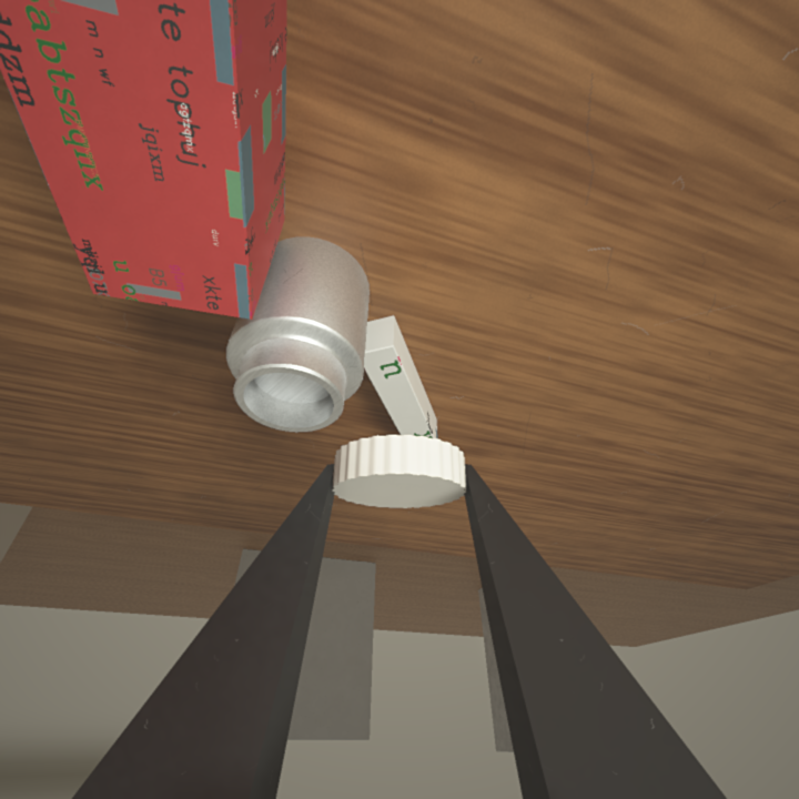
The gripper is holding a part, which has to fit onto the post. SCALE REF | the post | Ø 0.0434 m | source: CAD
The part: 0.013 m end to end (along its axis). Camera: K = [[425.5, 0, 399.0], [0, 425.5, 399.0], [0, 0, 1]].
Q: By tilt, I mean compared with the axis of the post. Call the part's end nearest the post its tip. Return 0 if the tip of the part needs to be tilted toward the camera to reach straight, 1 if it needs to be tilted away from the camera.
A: 1
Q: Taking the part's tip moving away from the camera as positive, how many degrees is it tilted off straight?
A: -12°
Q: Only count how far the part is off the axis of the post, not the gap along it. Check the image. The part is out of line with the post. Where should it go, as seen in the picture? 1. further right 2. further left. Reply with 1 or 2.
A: 2
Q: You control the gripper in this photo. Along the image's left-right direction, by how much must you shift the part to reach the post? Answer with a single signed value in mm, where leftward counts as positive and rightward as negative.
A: +45.0 mm
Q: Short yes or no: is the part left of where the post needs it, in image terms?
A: No
